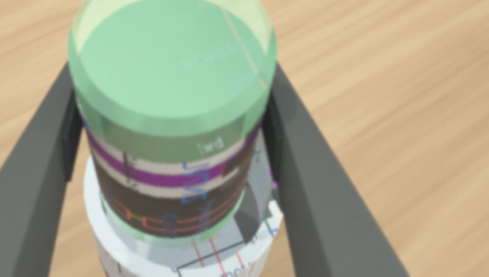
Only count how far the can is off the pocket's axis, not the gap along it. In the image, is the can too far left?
Yes
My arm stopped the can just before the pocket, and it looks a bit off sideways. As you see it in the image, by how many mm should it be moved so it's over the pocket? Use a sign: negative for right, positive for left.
-3 mm
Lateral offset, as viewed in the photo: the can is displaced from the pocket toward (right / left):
Left
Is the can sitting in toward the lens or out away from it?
in
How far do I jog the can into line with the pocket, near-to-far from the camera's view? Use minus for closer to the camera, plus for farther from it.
+1 mm
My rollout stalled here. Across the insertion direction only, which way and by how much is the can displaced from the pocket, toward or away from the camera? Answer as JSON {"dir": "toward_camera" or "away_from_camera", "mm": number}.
{"dir": "toward_camera", "mm": 1}
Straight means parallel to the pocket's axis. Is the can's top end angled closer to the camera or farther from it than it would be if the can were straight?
It's angled closer to the camera.
